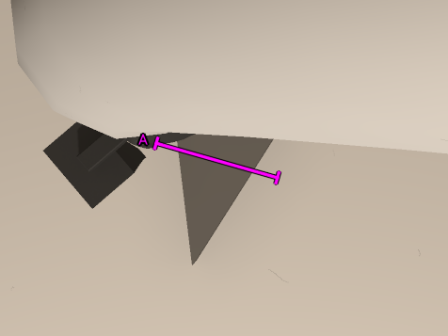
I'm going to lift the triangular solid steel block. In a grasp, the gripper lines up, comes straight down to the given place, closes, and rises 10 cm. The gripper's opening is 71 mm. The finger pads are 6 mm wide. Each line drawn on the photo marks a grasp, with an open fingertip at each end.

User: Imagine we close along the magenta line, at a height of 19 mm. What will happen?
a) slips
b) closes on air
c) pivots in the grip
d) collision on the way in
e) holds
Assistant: e
